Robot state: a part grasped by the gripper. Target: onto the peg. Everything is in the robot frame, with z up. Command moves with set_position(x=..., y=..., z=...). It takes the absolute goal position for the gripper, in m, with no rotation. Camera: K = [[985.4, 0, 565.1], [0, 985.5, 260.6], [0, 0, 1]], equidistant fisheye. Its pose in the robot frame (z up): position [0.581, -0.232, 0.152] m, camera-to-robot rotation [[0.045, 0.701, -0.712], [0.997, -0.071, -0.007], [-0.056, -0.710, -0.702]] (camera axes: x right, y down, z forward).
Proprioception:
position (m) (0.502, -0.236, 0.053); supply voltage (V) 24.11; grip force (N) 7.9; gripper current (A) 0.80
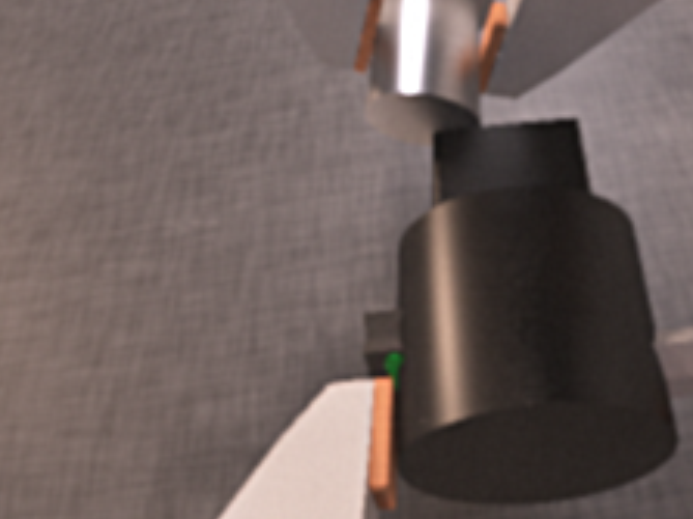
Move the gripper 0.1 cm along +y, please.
set_position(x=0.502, y=-0.235, z=0.053)
